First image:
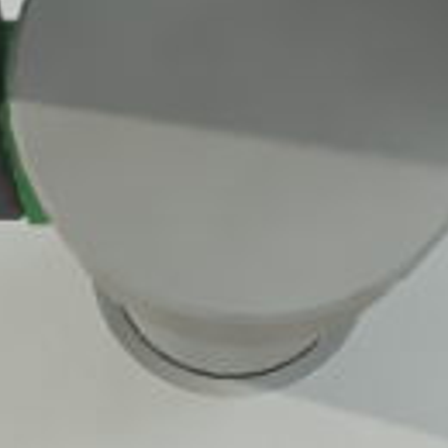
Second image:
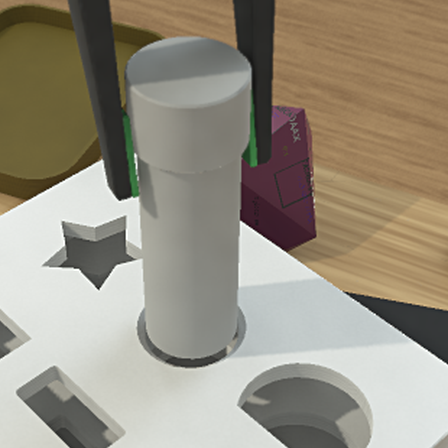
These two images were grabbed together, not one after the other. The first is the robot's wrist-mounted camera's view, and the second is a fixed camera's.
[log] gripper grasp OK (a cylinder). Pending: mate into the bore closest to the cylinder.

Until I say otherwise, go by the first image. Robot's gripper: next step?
It's lined up and straight, so push it straight in.

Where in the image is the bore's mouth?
x=231, y=256

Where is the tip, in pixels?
x=231, y=255

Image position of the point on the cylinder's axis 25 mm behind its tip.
x=236, y=220

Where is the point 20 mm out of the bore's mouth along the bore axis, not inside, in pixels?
x=234, y=229

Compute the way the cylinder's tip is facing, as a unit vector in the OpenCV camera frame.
[0.00, 0.09, 1.00]

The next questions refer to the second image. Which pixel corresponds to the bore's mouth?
x=191, y=325

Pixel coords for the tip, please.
x=191, y=323

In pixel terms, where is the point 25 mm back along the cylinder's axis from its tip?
x=190, y=255

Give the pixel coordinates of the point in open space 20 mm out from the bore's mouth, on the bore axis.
x=190, y=272

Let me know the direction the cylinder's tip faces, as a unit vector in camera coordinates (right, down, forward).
[-0.01, 0.78, 0.63]

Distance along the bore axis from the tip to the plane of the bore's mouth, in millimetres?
1.0 mm

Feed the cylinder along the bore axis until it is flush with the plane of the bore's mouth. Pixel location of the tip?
x=191, y=325

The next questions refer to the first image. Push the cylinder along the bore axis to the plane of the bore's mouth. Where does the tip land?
x=231, y=256
